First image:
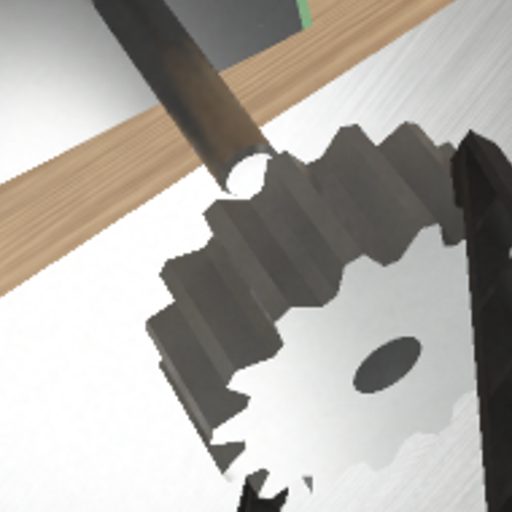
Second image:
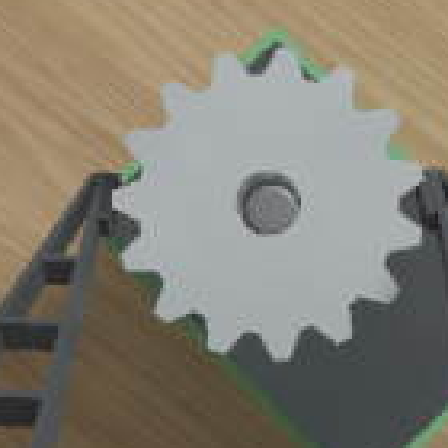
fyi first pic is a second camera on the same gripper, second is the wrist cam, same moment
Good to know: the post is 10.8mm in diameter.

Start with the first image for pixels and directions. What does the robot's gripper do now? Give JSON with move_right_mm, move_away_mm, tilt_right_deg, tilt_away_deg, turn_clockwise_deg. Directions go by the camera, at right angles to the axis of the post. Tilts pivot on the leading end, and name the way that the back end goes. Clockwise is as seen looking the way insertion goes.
{"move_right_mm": 0.1, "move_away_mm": 0.2, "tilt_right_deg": 0, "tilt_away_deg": 0, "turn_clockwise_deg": 0}

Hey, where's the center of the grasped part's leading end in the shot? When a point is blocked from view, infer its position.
x=314, y=263

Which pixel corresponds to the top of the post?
x=251, y=174

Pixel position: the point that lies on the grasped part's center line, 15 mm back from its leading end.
x=365, y=333

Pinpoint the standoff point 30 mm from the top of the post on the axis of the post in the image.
x=345, y=305

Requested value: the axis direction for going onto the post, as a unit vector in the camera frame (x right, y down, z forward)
[-0.53, -0.61, 0.59]

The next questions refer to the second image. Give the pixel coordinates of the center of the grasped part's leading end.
x=270, y=207

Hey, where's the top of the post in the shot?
x=272, y=210

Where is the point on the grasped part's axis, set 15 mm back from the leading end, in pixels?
x=268, y=204

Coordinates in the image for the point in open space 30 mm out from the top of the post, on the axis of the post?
x=269, y=204

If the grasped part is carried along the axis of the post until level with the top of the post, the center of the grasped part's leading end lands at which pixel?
x=272, y=211

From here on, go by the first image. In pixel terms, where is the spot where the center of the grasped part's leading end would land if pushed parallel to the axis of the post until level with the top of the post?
x=250, y=174
